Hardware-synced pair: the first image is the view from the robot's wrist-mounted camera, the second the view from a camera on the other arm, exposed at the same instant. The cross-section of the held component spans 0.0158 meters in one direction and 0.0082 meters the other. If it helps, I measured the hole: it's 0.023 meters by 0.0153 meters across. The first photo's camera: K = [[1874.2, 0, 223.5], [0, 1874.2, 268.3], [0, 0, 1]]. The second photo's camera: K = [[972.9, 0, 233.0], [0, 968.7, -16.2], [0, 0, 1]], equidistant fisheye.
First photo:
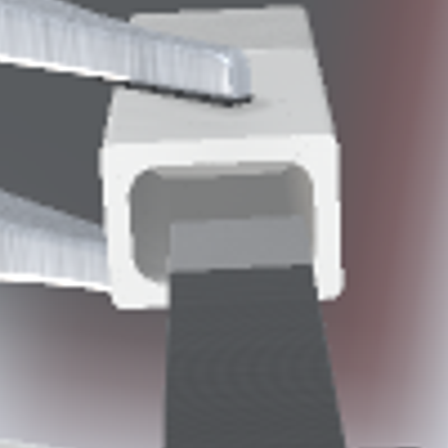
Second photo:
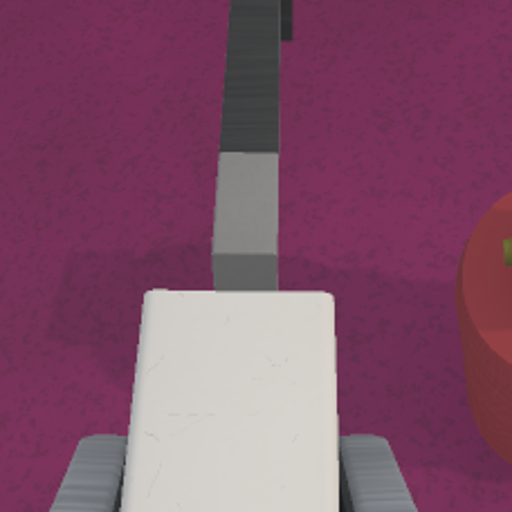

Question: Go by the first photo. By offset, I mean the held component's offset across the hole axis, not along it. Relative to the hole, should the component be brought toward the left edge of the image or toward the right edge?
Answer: It should be brought toward the left edge.
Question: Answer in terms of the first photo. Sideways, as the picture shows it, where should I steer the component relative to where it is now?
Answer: Further left
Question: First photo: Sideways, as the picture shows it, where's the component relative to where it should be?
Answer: Too far right
